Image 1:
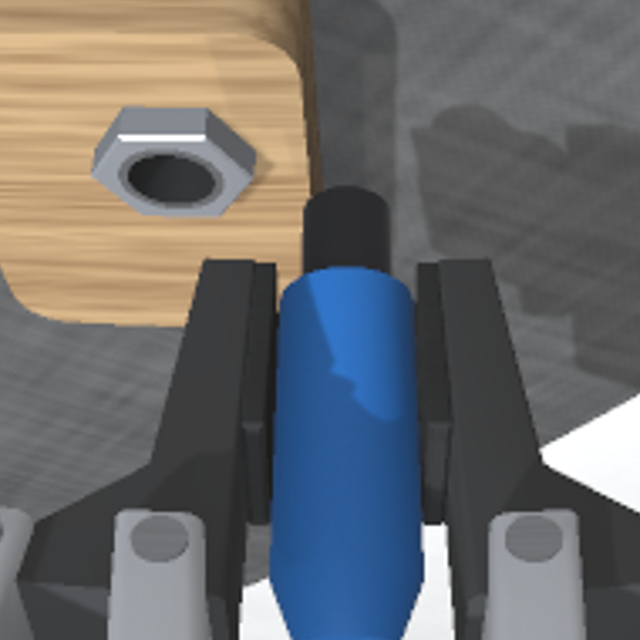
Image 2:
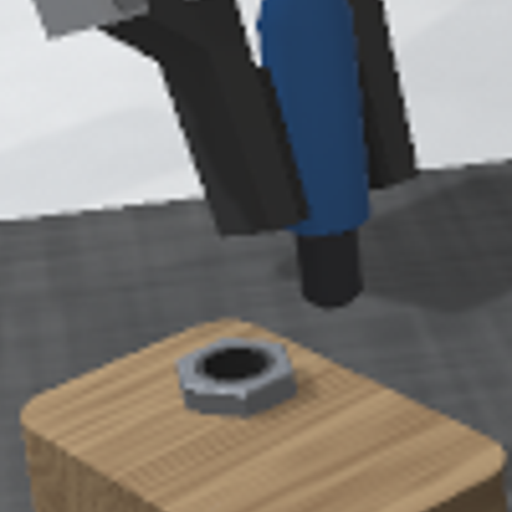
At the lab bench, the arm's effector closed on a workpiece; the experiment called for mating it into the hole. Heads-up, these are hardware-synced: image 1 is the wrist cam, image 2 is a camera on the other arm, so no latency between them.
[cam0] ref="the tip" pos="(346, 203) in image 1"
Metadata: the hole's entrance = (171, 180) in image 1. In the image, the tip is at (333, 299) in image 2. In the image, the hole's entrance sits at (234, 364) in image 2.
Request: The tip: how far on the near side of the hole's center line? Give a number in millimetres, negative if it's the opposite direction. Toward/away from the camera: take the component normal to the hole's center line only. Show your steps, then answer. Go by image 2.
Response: Image 2: tip at (333, 299), hole at (234, 364)
Image 1: tip at (346, 203), hole at (171, 180)
Let g be the gap along the axis, d the offset away from image 2's camera, and s the offset to the right in image 2
s ≈ 16.1 mm
In image 2 it looks 8.8 mm out along the axis: 0.88 g + 0.47 d - 0.01 s = 8.8
In image 1 it looks 0.3 mm out along the axis: 0.83 g - 0.49 d + 0.25 s = 0.3
Solving: g = 3.2 mm, d = 13.0 mm
Final answer: -13.0
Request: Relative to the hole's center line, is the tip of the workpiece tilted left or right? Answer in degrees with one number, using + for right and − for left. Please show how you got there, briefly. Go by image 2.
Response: Tip at (333, 299)
30 mm back along its center line: (314, 120)
If it were straight, that would be at (322, 123)
The difference has a component of 7.2 px left
At about 6.56 px/mm, that's 7.2 / 6.56 = 1.1 mm
Its back end leans asin(1.1 / 30) = 2° that way, so its tip points right
Final answer: +2
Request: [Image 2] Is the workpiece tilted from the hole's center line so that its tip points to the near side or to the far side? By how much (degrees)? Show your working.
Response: If it were straight, the workpiece would be seen about 63° from end-on
It's seen about 67° from end-on
Its back end leans 67 - 63 = 4° to the far side, so its tip points to the near side
Final answer: Near side, 4°
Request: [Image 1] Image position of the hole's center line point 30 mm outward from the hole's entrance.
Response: (144, 410)
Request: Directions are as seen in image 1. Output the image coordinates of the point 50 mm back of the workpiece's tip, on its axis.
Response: (346, 618)
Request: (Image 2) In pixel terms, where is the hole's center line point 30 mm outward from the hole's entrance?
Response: (219, 185)
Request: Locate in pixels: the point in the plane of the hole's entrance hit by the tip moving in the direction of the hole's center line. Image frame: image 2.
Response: (334, 318)
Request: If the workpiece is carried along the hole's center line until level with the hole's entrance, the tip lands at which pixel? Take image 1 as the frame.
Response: (346, 180)
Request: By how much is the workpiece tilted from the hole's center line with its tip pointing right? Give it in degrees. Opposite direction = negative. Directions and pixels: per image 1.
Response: 0
